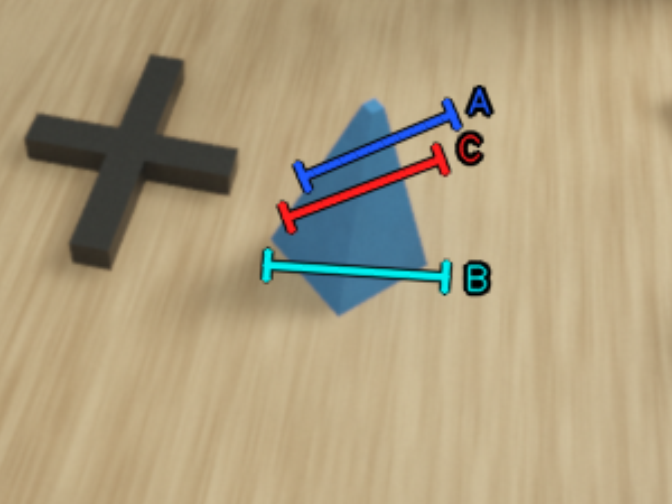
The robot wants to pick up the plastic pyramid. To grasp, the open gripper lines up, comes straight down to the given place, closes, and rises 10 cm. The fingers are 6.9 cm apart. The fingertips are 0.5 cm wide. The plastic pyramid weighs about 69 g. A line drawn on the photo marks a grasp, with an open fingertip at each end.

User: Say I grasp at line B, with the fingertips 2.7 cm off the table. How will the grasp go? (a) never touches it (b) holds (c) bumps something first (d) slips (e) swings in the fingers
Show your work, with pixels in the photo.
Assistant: Open fingertips: (267, 265) and (445, 277)
Way in: clear.
Between the pads: nothing. They close 0.4 cm to the side of it.
Answer: a
